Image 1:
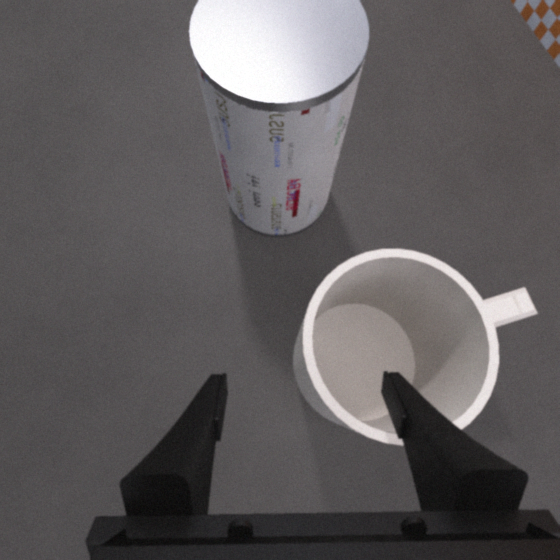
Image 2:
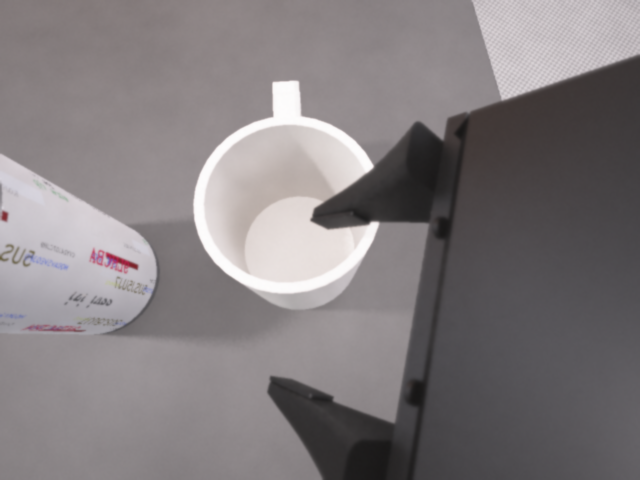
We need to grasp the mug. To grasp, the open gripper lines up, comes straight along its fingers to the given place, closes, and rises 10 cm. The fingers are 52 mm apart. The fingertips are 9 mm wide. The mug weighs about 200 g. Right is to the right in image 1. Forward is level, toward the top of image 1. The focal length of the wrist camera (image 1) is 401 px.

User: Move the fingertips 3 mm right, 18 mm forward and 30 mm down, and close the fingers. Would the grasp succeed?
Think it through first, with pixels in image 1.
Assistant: Open fingertips: (244, 340) and (368, 339)
Their height above the table: 69 mm
Way in: clear.
The fingers overlap it by 27 mm from their tips.
Width at the pads: 7 mm
Once gripped, the pads press on it about 15° from head-on.
Weight: about 200 g
Center of mass: (382, 350)
The pads can hold that.
Answer: Yes

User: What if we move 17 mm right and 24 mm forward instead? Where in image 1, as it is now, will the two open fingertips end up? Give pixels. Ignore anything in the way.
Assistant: (278, 313) and (425, 311)

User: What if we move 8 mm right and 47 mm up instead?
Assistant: (236, 376) and (469, 373)
